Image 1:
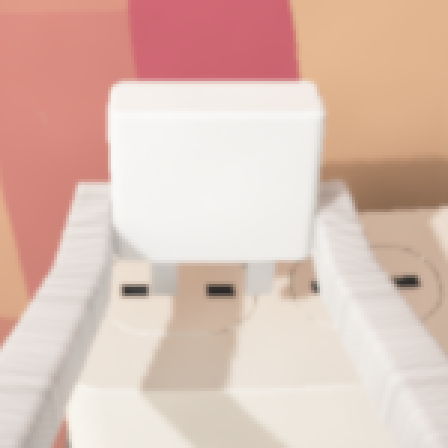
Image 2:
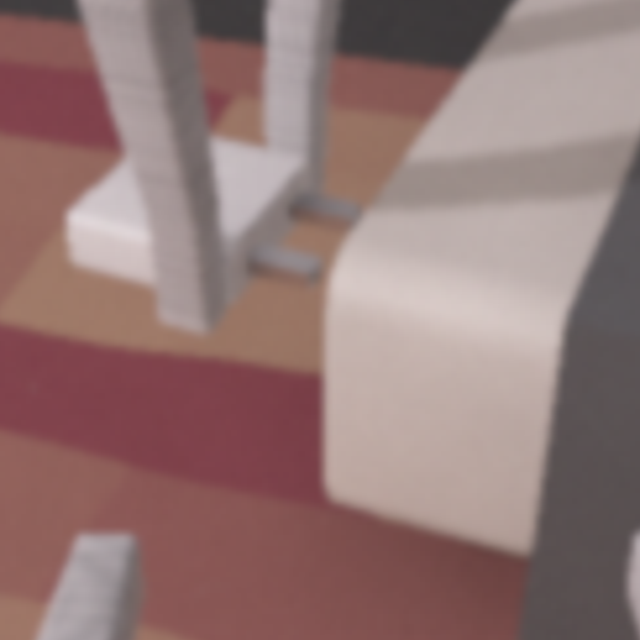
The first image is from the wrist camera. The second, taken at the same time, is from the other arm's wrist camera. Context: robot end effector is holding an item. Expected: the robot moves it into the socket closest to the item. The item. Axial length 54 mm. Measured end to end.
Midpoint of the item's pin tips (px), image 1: (211, 291)
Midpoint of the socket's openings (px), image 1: (177, 290)
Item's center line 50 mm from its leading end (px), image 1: (216, 114)
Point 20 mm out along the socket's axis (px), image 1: (177, 232)
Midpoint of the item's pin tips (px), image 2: (339, 246)
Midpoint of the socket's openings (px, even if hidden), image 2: (377, 329)
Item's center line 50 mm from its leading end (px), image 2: (133, 196)
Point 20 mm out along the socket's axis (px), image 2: (289, 306)
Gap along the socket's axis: 12 mm
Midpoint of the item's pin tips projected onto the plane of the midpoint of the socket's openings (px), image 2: (392, 258)
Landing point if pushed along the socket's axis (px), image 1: (210, 325)

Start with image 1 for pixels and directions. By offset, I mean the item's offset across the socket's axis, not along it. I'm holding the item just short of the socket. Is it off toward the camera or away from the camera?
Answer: It's off toward the camera.
